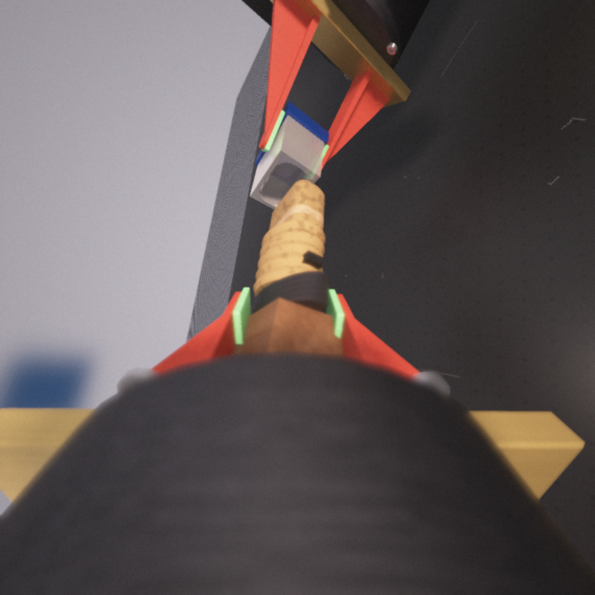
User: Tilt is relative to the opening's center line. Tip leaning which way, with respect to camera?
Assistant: Away from the camera.
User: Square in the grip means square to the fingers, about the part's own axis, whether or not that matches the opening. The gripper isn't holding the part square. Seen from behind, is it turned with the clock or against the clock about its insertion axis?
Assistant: It's turned with the clock.
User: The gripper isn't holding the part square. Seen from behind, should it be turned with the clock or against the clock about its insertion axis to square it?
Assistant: It should be turned against the clock.
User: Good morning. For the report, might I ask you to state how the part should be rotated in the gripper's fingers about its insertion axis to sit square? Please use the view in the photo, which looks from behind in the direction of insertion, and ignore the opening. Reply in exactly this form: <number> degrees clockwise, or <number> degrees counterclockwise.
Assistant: 31 degrees counterclockwise
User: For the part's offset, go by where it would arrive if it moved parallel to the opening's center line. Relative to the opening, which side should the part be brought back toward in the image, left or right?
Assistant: Left
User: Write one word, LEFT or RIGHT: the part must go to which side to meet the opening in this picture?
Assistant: LEFT
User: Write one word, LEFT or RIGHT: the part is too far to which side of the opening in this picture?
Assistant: RIGHT
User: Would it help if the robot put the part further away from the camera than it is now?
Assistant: Yes
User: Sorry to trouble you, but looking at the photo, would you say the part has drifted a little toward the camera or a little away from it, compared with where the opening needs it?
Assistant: toward
